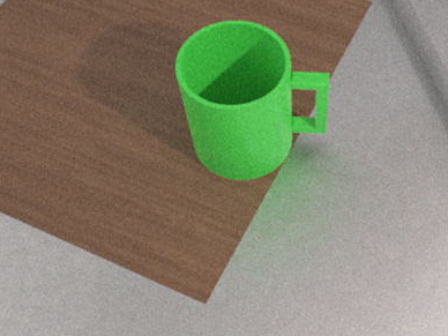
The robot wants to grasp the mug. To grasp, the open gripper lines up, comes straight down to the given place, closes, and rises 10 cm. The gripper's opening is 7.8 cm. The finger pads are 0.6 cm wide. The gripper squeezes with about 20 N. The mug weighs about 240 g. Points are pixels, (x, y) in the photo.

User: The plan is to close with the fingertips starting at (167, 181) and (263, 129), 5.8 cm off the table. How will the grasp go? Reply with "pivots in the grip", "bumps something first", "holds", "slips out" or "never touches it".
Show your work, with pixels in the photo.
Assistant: Way in: a finger hits the mug at (262, 99).
Answer: bumps something first
